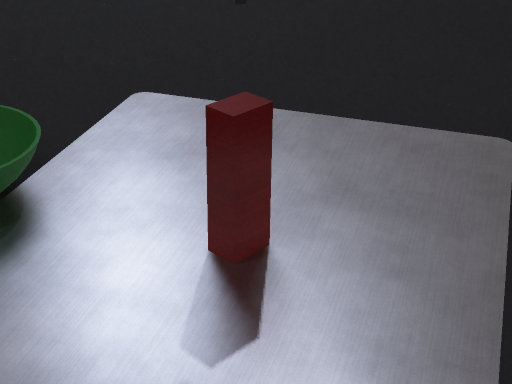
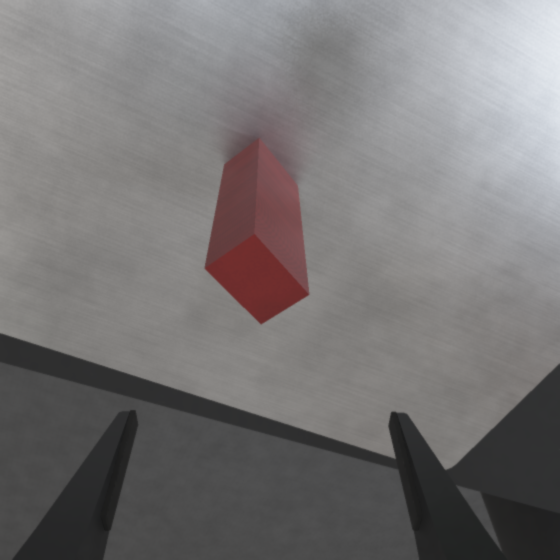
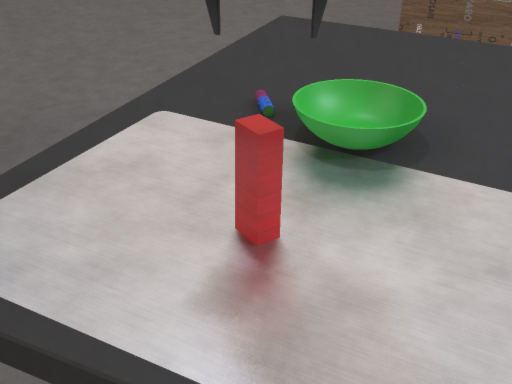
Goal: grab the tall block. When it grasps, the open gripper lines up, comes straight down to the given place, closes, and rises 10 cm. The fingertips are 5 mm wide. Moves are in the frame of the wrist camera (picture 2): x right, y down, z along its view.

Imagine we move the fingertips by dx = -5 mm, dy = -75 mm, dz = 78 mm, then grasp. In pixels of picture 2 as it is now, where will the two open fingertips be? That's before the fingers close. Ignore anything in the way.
(176, 177) and (336, 179)

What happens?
It slips out as the fingers close.
